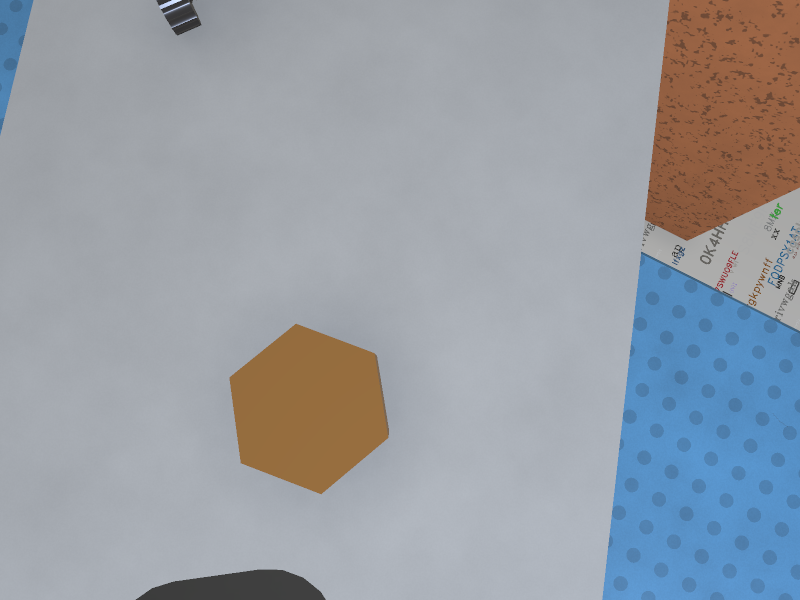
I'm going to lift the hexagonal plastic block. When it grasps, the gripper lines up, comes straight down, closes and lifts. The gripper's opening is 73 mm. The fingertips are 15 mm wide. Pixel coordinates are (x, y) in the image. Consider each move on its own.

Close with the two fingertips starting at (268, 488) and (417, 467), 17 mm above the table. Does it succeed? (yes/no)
no

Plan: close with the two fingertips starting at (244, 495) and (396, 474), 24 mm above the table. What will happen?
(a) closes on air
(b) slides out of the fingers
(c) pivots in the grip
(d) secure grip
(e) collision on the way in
b
